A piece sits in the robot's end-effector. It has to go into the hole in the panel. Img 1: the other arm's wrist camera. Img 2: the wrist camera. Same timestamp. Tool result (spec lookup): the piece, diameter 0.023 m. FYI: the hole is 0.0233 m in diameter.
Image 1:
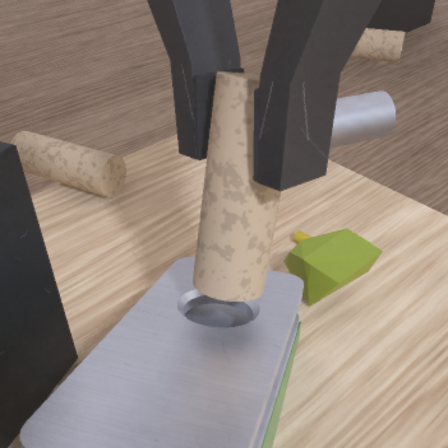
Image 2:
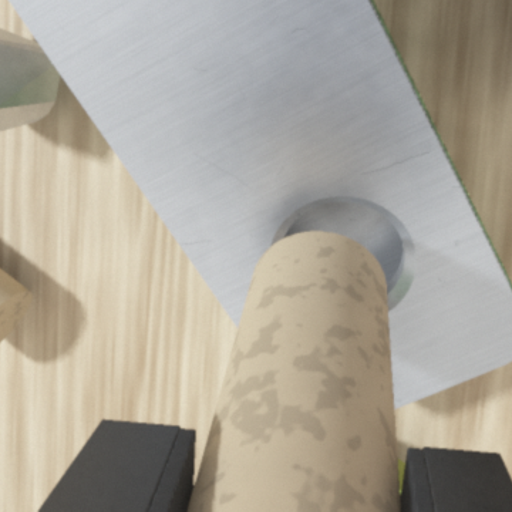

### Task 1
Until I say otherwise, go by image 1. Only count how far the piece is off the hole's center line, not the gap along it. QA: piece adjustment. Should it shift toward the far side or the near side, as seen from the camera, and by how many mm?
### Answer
Far side, 3.0 mm

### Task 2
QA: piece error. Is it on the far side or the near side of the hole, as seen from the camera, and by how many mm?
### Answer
Near side, 3.0 mm

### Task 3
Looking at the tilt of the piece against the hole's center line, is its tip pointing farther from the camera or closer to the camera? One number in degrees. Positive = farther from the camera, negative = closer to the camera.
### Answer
-2

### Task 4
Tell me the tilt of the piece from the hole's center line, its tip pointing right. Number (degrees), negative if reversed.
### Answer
-3

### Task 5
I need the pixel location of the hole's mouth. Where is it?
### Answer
(218, 306)

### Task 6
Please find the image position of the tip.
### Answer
(228, 285)

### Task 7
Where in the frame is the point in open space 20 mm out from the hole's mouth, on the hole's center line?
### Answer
(222, 250)

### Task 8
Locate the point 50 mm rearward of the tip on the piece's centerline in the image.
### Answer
(251, 127)

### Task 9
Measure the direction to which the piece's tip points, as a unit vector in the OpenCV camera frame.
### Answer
[-0.13, 0.92, 0.38]

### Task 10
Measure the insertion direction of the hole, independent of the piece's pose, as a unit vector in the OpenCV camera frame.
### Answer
[-0.07, 0.91, 0.40]

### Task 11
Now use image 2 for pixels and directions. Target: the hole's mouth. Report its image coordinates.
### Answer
(342, 264)

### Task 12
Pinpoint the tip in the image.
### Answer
(318, 289)

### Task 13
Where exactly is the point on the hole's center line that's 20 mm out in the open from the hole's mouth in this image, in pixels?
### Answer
(341, 329)

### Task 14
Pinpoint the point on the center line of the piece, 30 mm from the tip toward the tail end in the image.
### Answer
(304, 431)

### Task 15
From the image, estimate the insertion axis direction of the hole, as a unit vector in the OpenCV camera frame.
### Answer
[0.01, -0.37, 0.93]

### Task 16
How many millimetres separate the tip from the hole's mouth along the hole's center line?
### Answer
9.5 mm

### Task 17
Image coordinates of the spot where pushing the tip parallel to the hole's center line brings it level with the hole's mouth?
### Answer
(320, 261)

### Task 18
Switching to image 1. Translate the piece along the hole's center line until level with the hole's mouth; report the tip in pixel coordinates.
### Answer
(226, 311)

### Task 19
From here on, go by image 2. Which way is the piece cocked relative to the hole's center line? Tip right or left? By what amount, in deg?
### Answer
right, 1°

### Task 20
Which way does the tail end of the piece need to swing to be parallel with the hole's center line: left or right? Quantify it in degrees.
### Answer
right, 1°
